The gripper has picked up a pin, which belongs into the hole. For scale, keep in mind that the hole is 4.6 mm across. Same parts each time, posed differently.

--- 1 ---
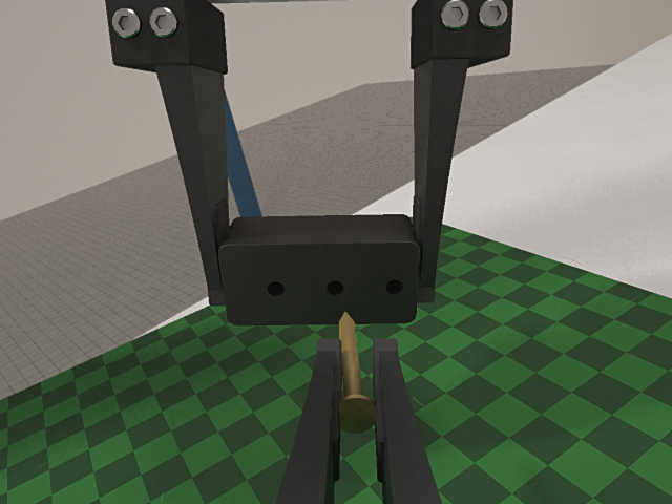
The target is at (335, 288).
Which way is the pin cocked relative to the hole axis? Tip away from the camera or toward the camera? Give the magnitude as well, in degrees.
3.7° away

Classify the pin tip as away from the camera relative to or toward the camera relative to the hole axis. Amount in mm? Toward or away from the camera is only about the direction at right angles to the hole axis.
3.0 mm away

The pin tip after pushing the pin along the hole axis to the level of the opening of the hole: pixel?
(345, 297)

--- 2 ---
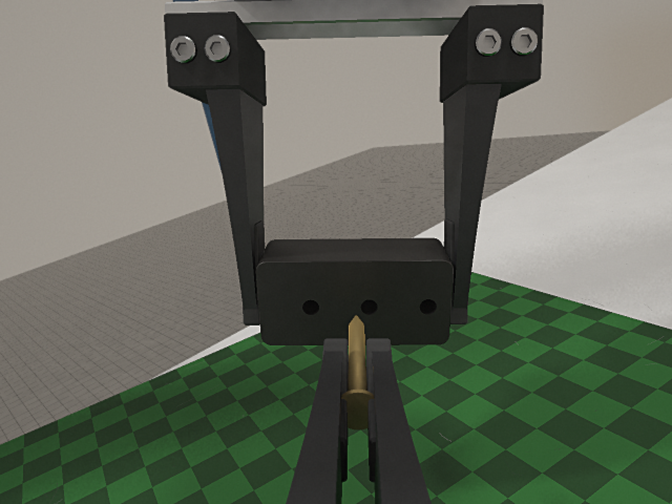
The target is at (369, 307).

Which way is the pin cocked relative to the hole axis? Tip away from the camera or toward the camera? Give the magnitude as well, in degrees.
0.3° away

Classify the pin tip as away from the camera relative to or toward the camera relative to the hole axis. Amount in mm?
0.9 mm toward

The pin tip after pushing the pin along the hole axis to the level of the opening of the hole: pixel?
(356, 304)

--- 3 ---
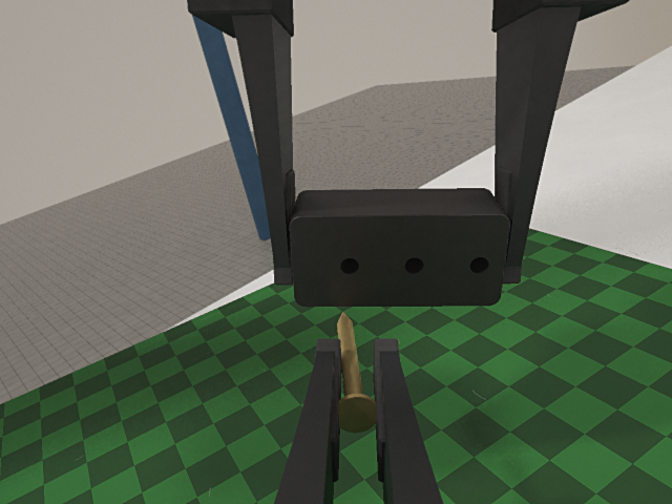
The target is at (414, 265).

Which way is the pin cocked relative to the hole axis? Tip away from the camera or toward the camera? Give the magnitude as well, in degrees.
3.5° away

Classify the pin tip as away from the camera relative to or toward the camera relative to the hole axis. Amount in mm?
12.2 mm away

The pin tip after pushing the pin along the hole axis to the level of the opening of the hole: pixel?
(343, 312)

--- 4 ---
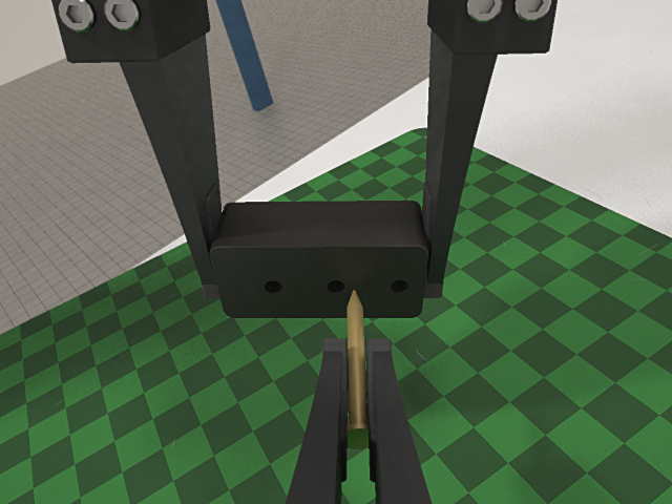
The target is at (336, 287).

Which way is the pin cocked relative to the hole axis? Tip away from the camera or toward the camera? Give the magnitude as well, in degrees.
2.3° toward

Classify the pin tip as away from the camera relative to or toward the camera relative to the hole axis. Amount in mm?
0.5 mm away

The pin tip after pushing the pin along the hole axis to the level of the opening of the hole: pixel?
(354, 288)

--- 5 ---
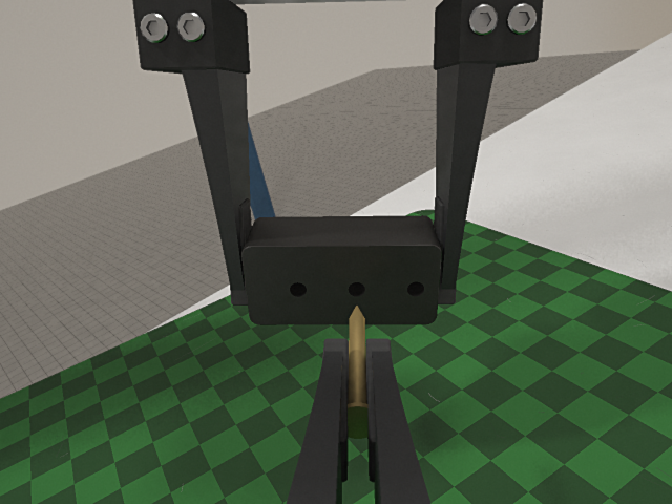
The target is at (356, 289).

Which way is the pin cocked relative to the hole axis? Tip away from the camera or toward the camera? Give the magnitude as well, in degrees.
0.0°

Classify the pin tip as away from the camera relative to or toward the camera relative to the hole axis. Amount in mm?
0.0 mm

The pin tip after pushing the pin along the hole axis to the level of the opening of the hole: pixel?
(356, 289)
